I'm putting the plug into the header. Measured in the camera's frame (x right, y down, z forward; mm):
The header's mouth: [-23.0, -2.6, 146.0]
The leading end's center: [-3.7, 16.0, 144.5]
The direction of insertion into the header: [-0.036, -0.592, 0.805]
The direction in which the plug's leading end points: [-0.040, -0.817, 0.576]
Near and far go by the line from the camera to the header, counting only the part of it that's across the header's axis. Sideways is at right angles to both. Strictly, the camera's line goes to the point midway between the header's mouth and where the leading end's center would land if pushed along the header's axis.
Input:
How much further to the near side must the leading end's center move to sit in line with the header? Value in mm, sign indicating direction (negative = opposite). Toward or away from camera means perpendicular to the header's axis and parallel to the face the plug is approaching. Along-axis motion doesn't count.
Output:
12.1
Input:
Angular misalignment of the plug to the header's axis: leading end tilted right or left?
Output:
Left
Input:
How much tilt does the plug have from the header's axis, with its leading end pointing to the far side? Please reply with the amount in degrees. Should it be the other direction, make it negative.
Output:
-18
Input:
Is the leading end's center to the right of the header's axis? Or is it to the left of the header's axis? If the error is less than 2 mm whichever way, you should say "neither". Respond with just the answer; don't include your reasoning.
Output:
Right
